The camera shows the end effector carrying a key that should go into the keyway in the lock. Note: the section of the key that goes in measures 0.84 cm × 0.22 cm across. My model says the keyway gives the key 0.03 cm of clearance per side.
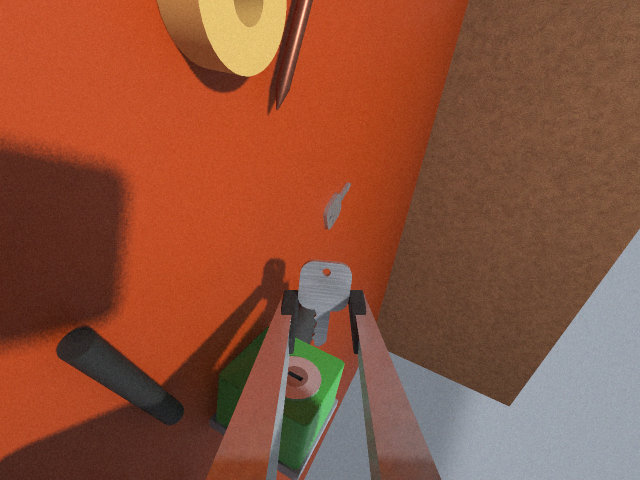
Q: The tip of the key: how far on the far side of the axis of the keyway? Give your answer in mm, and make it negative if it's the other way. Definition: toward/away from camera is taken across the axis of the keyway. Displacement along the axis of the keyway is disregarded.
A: -5
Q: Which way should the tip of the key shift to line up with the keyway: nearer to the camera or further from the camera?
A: further
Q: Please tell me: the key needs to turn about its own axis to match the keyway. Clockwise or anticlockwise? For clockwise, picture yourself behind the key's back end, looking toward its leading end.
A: clockwise
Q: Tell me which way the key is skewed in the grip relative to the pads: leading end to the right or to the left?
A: left
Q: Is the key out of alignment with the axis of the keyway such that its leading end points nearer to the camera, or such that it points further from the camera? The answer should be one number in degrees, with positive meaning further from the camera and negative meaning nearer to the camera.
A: -9.4
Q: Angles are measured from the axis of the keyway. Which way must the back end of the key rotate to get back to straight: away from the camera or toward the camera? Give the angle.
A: Toward the camera, 9.4°
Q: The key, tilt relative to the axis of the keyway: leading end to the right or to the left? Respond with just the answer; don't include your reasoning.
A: right
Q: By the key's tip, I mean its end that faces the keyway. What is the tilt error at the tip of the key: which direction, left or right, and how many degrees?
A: Right, 4.6°
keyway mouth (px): (295, 376)
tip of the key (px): (317, 345)
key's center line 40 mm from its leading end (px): (326, 271)
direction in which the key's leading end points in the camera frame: [-0.12, 0.96, 0.26]
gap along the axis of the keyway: 29 mm
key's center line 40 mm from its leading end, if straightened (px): (332, 278)
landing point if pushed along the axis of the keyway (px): (307, 386)
